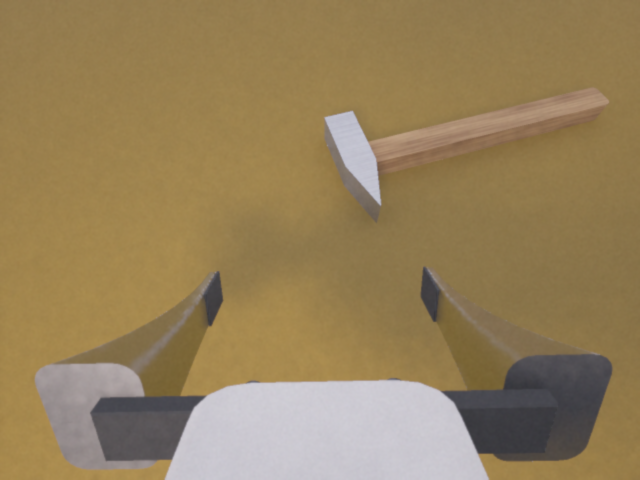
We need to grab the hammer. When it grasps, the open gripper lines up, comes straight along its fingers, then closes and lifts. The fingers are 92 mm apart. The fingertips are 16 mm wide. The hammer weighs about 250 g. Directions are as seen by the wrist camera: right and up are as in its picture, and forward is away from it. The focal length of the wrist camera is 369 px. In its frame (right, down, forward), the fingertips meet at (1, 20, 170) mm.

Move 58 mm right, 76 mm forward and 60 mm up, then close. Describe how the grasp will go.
It's held firmly, and lifts cleanly.

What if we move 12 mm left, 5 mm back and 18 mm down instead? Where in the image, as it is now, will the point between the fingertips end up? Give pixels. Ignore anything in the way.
(295, 325)

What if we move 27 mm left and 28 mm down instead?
(262, 345)

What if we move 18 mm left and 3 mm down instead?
(283, 289)

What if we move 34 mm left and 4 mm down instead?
(246, 291)

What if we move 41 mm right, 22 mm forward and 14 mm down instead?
(399, 305)

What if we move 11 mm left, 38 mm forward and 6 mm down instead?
(301, 286)

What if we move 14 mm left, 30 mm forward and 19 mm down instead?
(295, 312)
